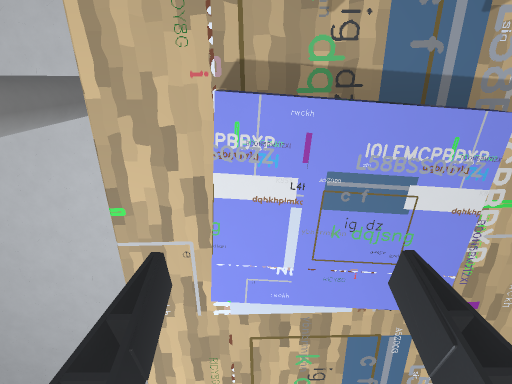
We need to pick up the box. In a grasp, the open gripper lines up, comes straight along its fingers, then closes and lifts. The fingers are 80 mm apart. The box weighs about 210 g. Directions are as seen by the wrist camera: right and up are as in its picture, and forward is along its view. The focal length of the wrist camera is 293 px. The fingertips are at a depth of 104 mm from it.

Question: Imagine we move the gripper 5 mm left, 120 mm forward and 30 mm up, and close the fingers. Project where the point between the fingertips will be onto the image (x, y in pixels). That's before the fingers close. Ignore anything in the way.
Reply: [261, 188]

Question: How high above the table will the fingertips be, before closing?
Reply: 11 mm

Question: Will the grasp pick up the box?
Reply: No

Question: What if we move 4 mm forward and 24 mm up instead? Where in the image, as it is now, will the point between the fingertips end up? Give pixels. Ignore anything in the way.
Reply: [280, 198]

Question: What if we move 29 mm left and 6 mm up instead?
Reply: [199, 252]

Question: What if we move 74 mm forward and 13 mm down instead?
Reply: [270, 257]

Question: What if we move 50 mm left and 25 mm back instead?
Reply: [104, 292]

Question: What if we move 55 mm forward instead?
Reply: [272, 242]

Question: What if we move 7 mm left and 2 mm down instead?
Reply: [262, 273]

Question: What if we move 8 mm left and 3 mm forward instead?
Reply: [258, 265]
